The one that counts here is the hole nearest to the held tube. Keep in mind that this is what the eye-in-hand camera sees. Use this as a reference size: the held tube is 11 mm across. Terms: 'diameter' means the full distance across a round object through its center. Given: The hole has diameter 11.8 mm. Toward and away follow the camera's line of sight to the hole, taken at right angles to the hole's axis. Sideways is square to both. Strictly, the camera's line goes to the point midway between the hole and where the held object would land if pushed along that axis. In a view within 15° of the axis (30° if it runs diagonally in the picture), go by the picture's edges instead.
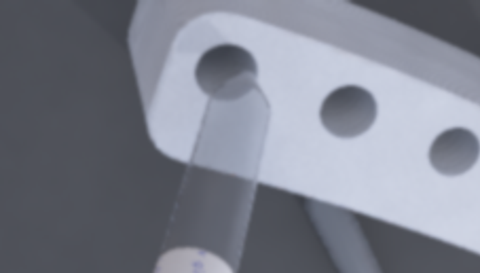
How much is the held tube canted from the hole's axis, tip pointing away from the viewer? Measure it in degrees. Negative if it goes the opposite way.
-4

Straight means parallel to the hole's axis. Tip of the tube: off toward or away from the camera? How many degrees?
Toward, 4°

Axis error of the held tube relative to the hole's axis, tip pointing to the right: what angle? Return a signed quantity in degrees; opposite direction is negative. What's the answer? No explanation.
+22

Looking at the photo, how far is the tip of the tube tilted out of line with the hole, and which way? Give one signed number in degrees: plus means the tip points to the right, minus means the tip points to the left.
22°
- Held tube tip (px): [247, 77]
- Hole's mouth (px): [226, 72]
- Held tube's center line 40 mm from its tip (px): [207, 230]
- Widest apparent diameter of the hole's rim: 64 px
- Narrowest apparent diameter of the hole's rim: 57 px
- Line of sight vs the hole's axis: 25°
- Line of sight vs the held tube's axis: 36°
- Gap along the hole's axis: 5.0 mm
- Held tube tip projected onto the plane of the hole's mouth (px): [241, 66]
